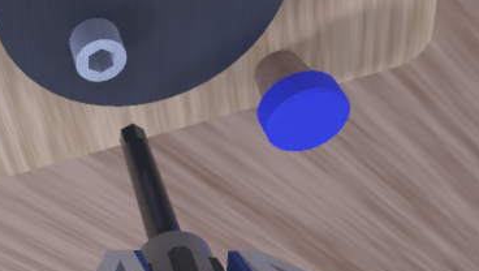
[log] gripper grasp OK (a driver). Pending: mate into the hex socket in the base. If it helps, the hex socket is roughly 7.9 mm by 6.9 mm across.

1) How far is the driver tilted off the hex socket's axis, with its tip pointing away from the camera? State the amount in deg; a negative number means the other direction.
18
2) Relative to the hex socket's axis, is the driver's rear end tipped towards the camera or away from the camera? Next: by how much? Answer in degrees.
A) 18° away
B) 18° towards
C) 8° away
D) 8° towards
B
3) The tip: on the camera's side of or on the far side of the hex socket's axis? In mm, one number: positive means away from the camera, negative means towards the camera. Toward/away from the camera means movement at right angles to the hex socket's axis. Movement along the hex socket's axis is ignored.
26.8
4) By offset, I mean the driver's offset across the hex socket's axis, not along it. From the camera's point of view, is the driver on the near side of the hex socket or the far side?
The far side.
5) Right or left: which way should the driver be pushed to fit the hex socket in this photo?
It should be pushed to the left.
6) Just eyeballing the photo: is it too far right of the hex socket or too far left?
It's too far right.
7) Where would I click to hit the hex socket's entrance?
(101, 60)
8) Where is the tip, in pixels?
(131, 134)
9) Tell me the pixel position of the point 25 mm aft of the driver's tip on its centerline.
(145, 175)
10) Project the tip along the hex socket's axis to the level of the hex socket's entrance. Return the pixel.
(129, 129)
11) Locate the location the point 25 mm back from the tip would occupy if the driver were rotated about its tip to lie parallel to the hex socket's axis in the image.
(152, 198)
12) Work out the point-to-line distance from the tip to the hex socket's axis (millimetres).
26.9
